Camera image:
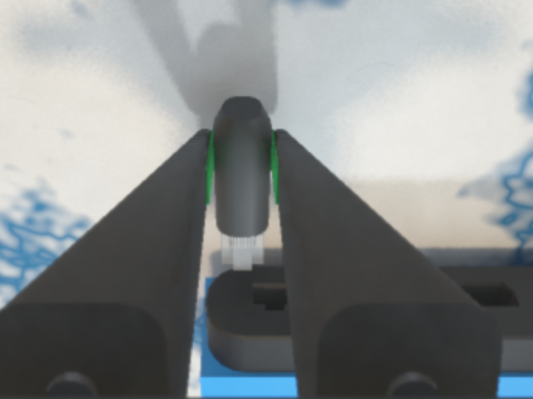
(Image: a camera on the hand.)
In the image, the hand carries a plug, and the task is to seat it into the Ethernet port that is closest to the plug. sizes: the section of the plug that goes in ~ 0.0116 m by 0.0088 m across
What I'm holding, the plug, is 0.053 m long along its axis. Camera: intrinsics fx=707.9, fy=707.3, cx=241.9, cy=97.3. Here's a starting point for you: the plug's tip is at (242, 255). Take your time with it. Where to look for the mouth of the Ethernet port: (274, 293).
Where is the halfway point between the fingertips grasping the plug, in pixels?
(242, 143)

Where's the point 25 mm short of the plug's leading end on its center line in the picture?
(242, 192)

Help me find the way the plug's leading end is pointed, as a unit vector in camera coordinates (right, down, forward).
[0.00, 0.80, 0.59]

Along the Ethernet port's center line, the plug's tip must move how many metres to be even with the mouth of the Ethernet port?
0.0096 m

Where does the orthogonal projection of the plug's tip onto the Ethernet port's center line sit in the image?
(275, 271)

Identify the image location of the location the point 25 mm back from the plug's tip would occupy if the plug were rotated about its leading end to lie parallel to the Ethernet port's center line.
(242, 192)

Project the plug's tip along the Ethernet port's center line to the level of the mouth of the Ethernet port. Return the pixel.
(242, 277)

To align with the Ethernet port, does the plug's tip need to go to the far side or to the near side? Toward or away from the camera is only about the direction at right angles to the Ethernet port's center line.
Near side
